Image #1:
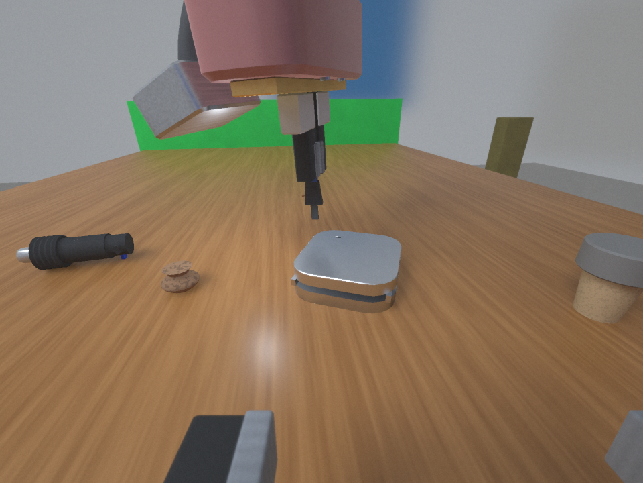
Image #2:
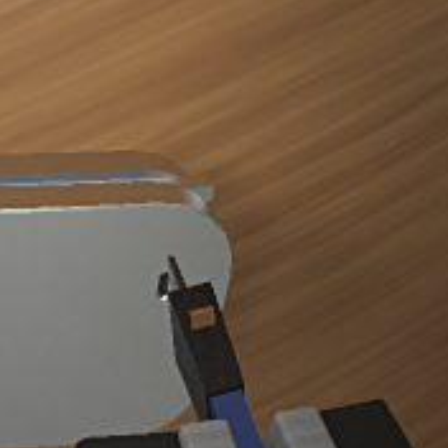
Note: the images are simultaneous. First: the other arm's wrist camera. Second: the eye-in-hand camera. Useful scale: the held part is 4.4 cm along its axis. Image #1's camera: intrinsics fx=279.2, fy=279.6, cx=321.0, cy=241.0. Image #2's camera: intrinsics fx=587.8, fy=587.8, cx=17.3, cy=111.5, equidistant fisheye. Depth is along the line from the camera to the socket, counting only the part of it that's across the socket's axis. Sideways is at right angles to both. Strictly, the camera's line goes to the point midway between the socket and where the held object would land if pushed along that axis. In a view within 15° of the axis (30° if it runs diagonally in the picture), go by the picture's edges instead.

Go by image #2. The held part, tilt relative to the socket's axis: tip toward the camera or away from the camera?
away

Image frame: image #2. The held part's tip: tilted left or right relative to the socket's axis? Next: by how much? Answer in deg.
right, 2°

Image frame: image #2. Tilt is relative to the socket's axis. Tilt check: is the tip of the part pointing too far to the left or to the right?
right

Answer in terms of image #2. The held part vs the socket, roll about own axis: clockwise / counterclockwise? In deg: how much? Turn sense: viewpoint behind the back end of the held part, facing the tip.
Hard to tell from this view: probably between 11° clockwise and 18° counterclockwise. A closer look or another angle would help.

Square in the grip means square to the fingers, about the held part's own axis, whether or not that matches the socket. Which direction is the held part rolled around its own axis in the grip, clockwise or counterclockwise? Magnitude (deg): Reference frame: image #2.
Unclear from this view: probably between 4° clockwise and 24° counterclockwise. A closer look or another angle would help.

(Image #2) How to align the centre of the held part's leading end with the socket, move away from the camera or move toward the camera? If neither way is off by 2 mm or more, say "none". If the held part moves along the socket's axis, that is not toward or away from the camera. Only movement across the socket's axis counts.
away

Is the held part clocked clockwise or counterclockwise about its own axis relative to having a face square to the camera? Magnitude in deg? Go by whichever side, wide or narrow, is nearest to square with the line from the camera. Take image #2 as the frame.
Can't tell exactly from this view: somewhere between 36° clockwise and 7° clockwise. A closer look or another angle would help.
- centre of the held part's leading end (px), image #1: [315, 219]
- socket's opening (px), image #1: [337, 237]
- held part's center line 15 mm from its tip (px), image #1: [313, 199]
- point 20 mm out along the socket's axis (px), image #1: [337, 211]
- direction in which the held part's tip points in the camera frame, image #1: [0.07, 0.88, 0.47]
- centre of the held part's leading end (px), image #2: [172, 269]
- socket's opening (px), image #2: [163, 286]
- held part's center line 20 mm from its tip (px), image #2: [207, 365]
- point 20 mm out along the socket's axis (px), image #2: [196, 365]
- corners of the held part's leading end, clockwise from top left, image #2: [166, 256], [174, 253], [177, 282], [169, 284]
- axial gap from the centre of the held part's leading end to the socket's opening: 14.4 mm
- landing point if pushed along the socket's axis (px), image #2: [147, 216]
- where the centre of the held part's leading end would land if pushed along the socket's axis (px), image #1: [315, 237]
